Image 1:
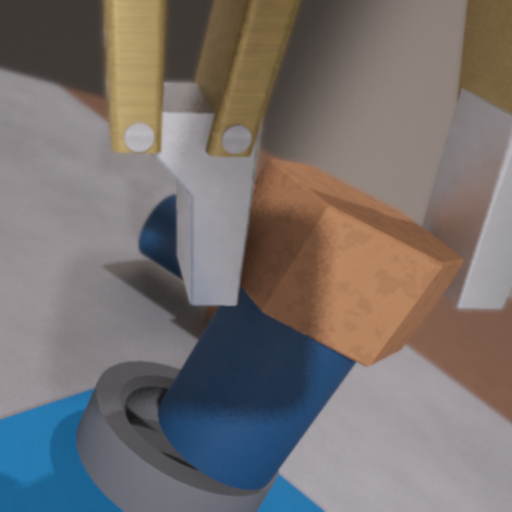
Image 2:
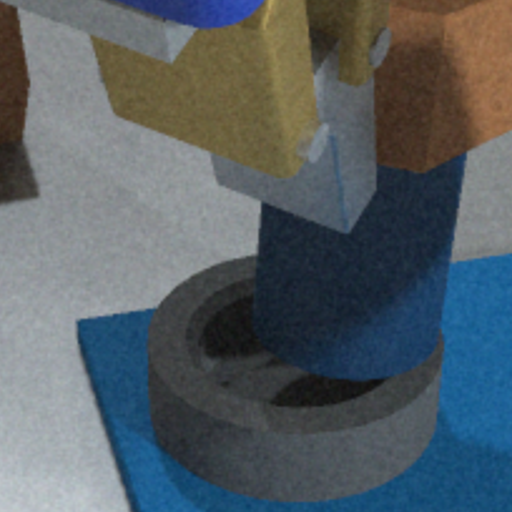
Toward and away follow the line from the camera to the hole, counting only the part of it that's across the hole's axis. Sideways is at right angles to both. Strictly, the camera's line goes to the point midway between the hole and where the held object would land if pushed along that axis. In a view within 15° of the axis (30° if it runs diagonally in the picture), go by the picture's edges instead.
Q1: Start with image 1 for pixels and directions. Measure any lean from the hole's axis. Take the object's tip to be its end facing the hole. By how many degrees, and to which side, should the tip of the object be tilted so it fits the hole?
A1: 4.3° to the right
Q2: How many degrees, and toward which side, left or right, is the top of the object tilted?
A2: 4.3 degrees, right
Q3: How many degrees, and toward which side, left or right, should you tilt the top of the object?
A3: 4.3 degrees, left
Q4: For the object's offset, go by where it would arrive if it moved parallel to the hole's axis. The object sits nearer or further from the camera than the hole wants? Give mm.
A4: Nearer, 2.9 mm.
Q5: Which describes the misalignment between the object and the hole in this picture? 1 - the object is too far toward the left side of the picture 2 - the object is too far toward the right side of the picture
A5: 2
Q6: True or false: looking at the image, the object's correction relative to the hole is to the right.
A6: False
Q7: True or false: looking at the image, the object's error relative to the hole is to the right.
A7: True
